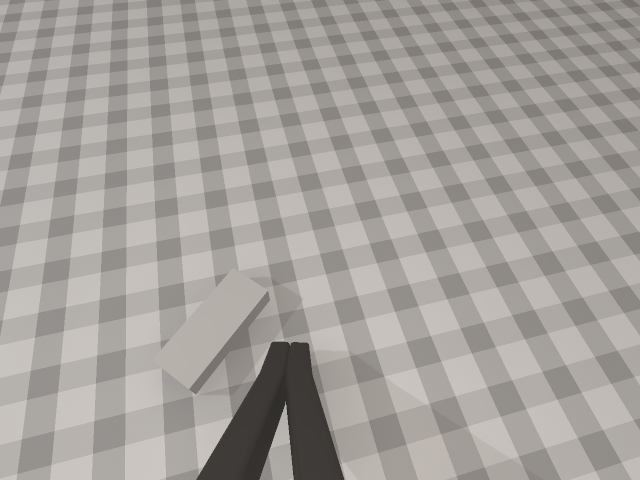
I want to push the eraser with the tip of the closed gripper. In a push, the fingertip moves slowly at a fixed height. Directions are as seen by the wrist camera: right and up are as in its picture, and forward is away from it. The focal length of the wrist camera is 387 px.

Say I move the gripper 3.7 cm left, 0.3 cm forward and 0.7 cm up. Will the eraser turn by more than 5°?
Yes.
